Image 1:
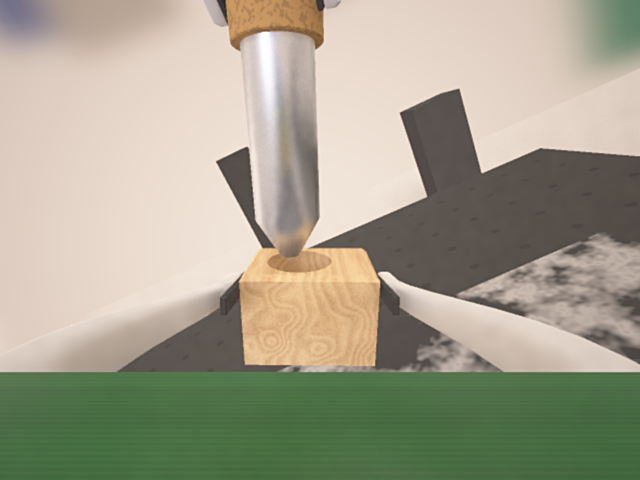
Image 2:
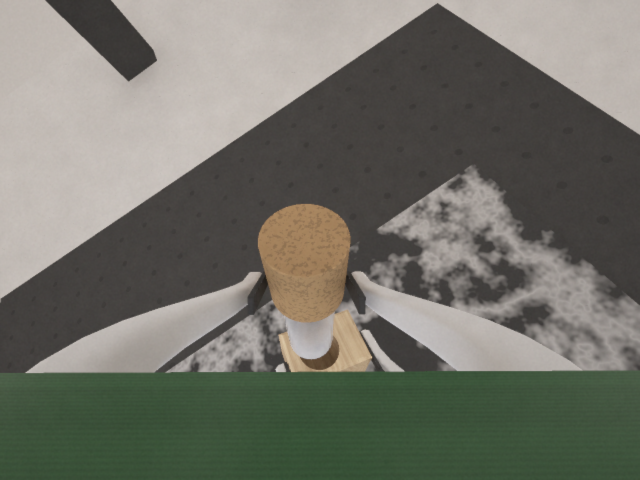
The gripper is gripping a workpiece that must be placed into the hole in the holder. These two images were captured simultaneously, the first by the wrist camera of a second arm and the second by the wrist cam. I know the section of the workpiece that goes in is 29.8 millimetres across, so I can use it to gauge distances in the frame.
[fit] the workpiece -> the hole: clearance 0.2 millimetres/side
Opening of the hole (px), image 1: (299, 260)
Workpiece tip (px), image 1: (290, 254)
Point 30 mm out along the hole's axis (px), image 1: (298, 197)
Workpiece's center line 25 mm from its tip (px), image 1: (287, 202)
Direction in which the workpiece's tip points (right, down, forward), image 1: [0.04, 0.96, 0.28]
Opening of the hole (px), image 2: (318, 348)
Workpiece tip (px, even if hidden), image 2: (311, 345)
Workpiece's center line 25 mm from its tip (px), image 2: (310, 333)
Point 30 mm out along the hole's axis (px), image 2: (320, 333)
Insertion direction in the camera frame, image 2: [-0.01, 0.60, 0.80]
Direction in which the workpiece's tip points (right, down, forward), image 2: [0.03, 0.59, 0.81]
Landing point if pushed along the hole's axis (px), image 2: (311, 346)
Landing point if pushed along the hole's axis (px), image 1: (290, 258)

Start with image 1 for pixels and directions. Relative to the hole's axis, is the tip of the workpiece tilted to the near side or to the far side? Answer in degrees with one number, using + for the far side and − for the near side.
0

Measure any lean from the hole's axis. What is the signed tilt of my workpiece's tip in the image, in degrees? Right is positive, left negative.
2°

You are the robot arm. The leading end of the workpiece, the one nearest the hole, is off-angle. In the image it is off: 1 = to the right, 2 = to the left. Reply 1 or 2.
1

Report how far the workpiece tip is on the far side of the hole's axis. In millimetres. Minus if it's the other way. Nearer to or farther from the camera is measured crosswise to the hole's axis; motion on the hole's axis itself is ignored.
3.8

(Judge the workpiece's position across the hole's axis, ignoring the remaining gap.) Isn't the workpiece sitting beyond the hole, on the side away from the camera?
Yes
